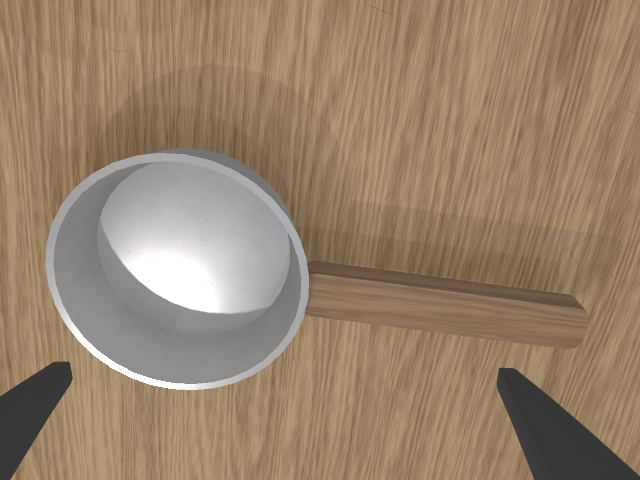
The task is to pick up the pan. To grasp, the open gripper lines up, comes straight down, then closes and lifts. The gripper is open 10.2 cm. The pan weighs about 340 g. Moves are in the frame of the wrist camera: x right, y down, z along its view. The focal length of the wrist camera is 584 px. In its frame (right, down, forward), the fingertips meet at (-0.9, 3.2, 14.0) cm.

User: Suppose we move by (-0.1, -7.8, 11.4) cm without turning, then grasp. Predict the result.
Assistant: The fingers miss it, and close on air.

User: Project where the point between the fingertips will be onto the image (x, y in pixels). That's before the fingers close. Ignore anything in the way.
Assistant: (296, 133)
